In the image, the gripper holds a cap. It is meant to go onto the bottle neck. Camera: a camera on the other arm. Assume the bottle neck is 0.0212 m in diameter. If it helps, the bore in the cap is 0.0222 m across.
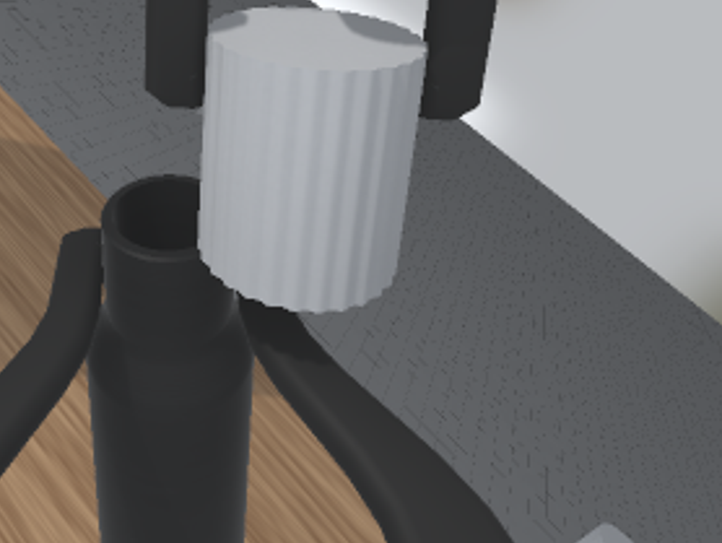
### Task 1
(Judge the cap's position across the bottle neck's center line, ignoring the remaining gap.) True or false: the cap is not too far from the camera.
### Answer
True
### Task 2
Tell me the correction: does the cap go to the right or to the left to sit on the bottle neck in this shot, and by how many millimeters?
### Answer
To the left, 18.9 millimeters
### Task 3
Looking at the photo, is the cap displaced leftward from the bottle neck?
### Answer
No
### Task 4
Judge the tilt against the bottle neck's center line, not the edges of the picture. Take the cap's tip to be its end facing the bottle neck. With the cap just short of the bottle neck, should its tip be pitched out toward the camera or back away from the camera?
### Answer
Back away from the camera
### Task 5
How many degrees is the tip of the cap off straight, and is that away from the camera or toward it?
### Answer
6.4°, toward the camera
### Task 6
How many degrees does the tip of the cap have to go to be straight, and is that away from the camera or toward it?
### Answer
6.4°, away from the camera
